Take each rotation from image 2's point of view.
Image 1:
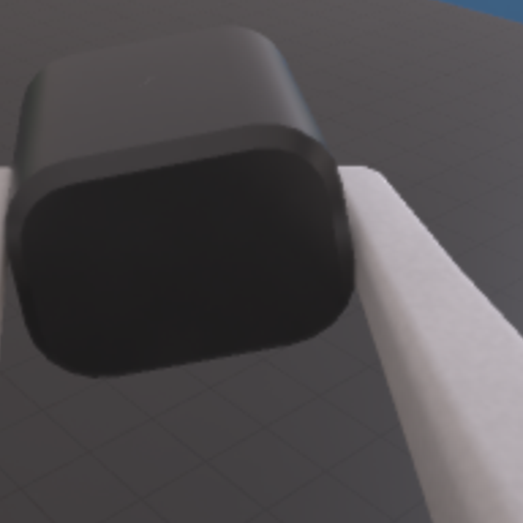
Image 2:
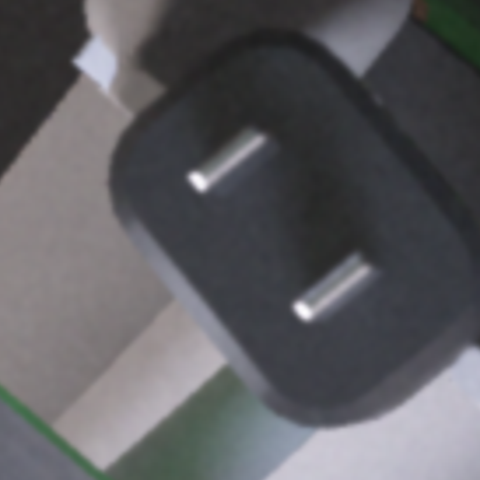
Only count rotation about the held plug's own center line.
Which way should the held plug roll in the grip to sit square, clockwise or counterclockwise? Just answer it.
counterclockwise
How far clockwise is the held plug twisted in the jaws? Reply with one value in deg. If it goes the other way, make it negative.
11
